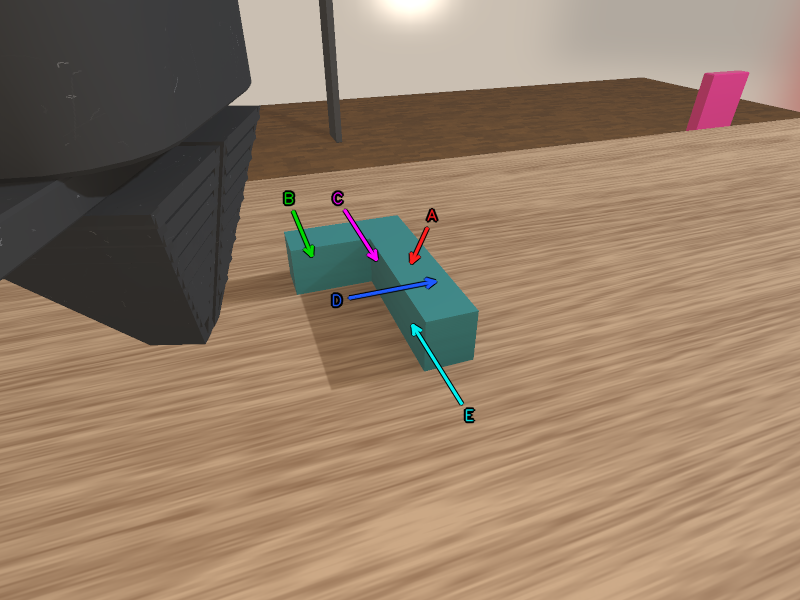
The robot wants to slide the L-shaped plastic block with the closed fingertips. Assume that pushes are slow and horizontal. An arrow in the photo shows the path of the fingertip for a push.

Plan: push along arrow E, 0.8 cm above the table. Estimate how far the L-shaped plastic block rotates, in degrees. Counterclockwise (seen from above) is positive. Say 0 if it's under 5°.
0
